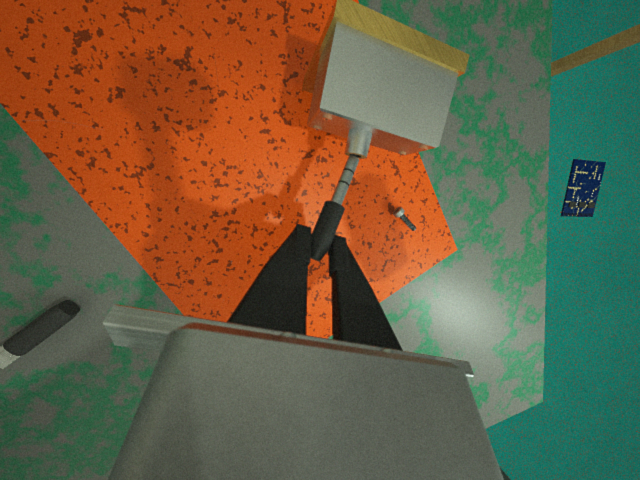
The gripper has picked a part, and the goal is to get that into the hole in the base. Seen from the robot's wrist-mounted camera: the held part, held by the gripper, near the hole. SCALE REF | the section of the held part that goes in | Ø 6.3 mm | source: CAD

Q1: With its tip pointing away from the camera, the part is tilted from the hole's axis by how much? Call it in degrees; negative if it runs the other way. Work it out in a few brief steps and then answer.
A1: If it were straight, the part would be seen about 79° from end-on
It's seen about 59° from end-on
Its back end leans 79 - 59 = 20° nearer to the camera, so its tip points further from the camera
Answer: +20
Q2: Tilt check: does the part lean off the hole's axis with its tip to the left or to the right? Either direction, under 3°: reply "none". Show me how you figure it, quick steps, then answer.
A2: Tip at (354, 157)
50 mm back along its center line: (320, 240)
If it were straight, that would be at (334, 245)
The difference has a component of 13.7 px to the left
At about 1.84 px/mm, that's 13.7 / 1.84 = 7.4 mm
Its back end leans asin(7.4 / 50) = 9° that way, so its tip points to the right
Answer: Right
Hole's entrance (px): (355, 155)
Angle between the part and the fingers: 37°
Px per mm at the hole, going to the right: 1.8
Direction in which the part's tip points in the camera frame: [0.37, -0.91, 0.19]
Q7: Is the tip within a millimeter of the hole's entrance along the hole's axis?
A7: Yes
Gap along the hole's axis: 1.0 mm
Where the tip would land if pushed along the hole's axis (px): (354, 155)
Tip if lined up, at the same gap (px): (355, 157)
